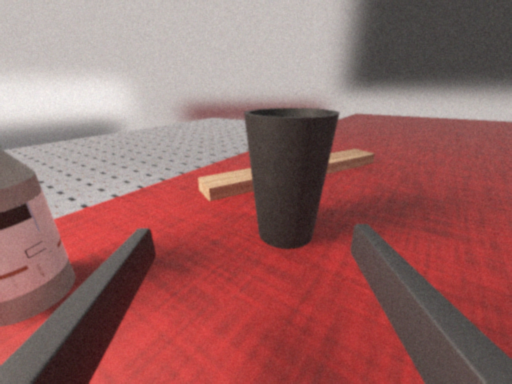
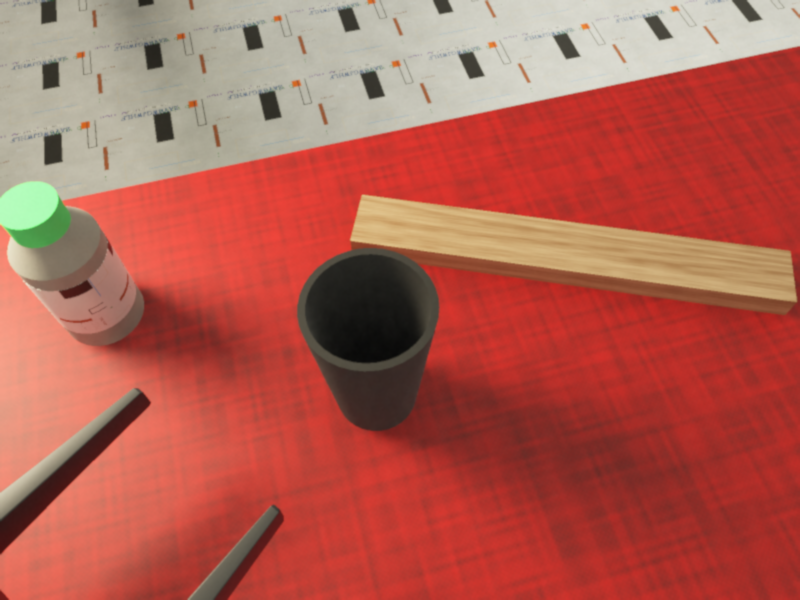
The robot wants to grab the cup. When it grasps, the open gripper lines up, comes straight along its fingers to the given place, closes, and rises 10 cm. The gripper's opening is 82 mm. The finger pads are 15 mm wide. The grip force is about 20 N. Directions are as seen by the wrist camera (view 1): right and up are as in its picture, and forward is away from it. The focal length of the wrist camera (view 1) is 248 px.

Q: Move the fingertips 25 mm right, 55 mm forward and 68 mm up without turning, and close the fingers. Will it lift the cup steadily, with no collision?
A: Yes.
